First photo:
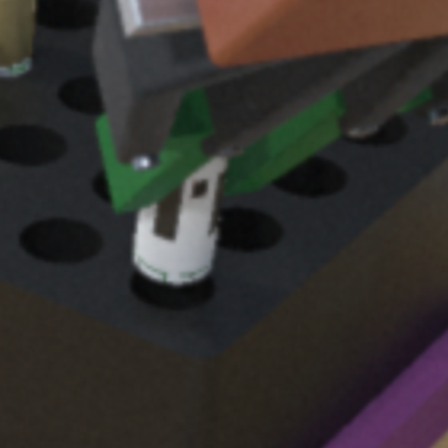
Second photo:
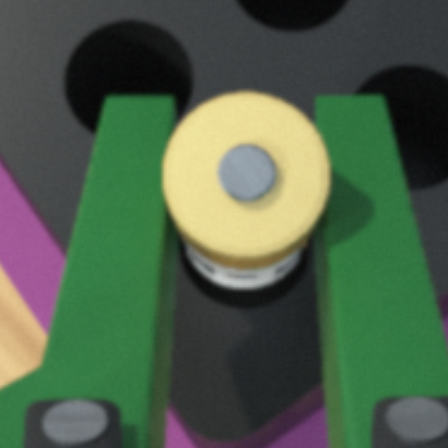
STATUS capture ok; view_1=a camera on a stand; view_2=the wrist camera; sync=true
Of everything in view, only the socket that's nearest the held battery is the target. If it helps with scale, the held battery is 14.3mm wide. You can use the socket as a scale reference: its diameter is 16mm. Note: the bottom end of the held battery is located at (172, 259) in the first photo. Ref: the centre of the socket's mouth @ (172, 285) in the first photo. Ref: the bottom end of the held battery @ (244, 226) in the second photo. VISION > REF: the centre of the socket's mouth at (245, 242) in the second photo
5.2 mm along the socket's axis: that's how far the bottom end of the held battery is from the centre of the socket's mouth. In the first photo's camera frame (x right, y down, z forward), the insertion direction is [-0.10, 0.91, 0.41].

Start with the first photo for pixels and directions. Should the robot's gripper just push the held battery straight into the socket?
No. Swing the held battery's top 3° left and 6° farther from the camera, pivoting on its bottom. Shift the held battery 0.8 mm closer to the camera. Then guide it straight in.
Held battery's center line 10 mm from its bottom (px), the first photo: (179, 216)
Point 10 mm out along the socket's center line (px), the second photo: (245, 225)
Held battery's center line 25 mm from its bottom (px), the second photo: (245, 204)
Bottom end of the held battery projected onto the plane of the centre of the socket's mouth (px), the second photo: (244, 235)
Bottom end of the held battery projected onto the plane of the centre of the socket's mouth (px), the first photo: (170, 283)
